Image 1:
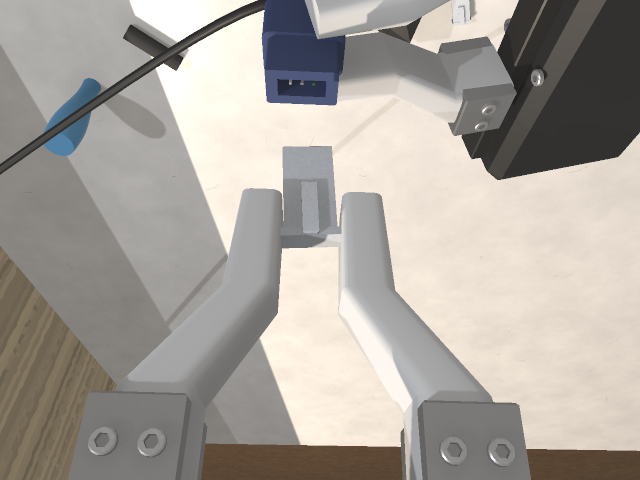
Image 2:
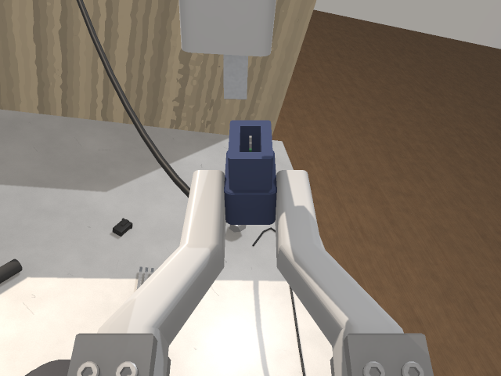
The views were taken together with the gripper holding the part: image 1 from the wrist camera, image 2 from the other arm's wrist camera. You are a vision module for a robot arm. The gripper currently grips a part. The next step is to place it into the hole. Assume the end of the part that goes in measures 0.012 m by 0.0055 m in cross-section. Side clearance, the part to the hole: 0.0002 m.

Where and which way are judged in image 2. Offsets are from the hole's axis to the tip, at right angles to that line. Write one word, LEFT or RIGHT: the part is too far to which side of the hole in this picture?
LEFT
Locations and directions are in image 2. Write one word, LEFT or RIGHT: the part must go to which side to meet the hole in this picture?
RIGHT
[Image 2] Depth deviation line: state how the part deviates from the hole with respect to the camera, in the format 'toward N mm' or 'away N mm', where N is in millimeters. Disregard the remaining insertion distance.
toward 1.9 mm
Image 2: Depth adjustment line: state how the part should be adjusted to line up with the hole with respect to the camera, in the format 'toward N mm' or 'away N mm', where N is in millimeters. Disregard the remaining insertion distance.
away 1.9 mm
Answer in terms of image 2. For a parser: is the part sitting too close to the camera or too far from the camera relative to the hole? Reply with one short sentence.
It is too close to the camera.
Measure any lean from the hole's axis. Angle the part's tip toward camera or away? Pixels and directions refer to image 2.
toward
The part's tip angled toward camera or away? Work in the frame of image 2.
away
